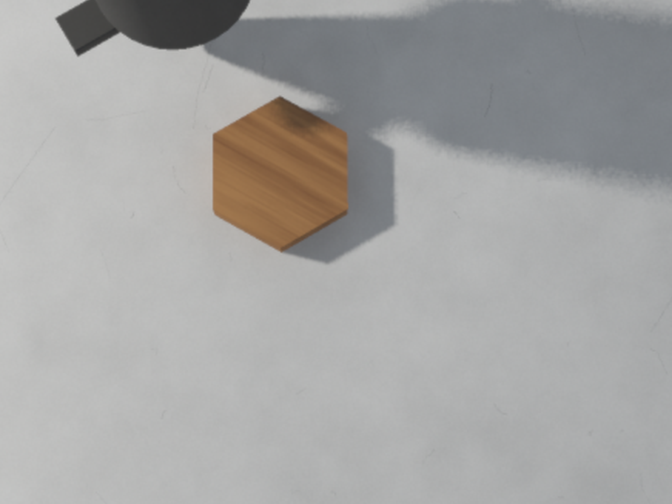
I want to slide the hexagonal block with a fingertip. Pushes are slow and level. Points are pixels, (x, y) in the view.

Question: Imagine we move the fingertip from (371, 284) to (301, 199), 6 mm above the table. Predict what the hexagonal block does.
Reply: It slides along with almost no turn.

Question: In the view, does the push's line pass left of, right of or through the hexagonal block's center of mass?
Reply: Through it

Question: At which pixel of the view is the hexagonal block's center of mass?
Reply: (280, 174)
